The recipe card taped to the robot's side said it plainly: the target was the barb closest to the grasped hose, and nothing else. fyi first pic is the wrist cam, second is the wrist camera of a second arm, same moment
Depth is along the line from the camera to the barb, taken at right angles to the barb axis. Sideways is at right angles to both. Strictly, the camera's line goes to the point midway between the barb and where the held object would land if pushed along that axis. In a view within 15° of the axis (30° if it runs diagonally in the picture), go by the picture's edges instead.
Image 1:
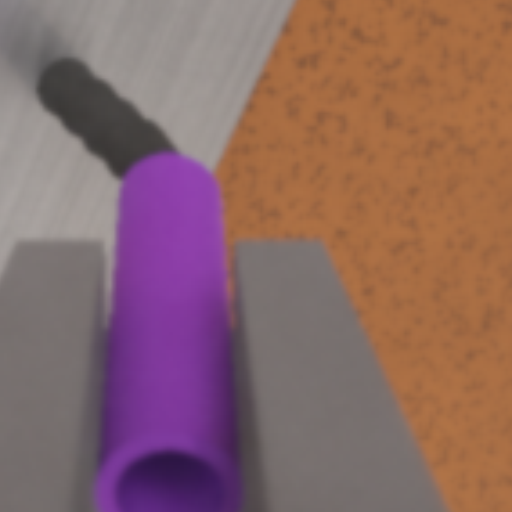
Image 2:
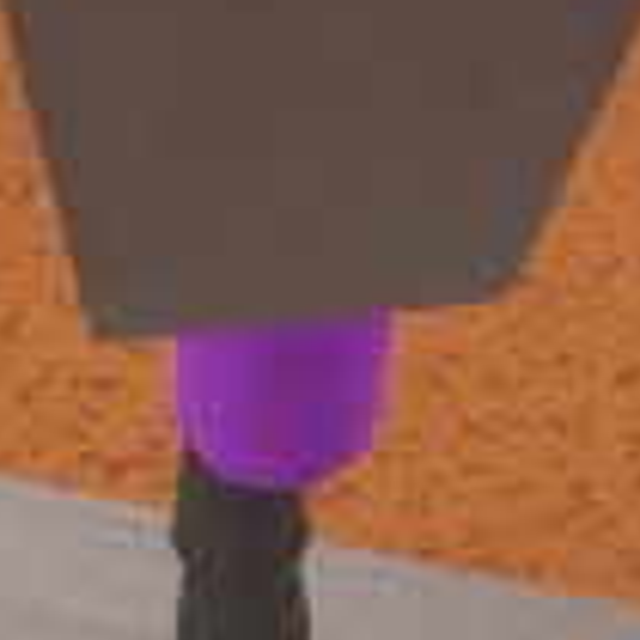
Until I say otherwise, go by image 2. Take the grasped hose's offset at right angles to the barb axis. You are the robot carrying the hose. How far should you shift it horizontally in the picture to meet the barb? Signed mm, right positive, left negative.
-2 mm
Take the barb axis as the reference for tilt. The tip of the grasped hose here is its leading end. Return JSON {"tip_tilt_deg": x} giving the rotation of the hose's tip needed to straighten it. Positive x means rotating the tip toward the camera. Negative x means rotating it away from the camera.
{"tip_tilt_deg": 25}
